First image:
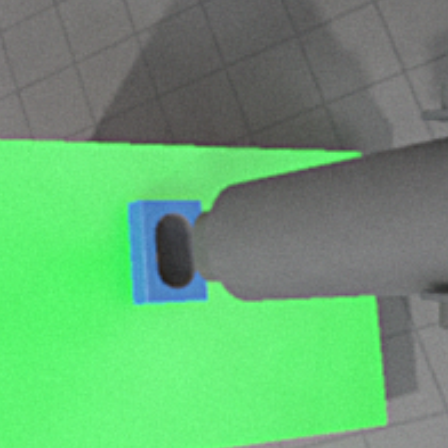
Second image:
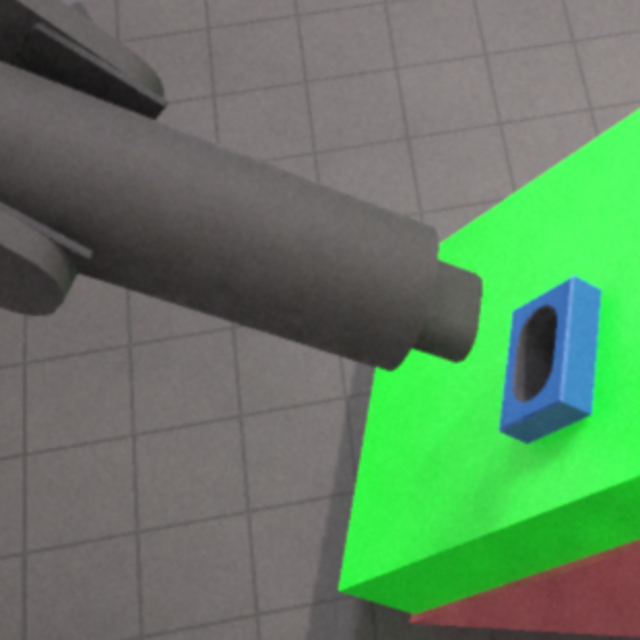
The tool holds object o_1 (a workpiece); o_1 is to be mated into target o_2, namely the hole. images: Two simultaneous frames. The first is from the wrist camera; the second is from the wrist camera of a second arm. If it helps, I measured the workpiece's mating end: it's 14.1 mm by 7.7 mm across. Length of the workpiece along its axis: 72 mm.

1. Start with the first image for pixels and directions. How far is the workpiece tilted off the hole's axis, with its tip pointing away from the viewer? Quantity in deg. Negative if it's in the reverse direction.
-10
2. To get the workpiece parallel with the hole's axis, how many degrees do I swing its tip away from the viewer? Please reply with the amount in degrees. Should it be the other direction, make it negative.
10
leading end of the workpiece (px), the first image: [208, 246]
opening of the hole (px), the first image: [175, 250]
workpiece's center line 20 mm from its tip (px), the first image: [290, 235]
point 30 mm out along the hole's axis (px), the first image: [267, 237]
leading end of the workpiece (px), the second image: [469, 319]
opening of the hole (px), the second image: [534, 352]
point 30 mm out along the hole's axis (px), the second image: [362, 269]
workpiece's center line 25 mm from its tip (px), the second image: [301, 260]
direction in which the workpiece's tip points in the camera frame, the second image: [0.84, 0.28, 0.46]
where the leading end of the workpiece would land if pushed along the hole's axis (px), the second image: [535, 351]
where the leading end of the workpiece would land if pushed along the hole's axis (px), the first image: [174, 251]
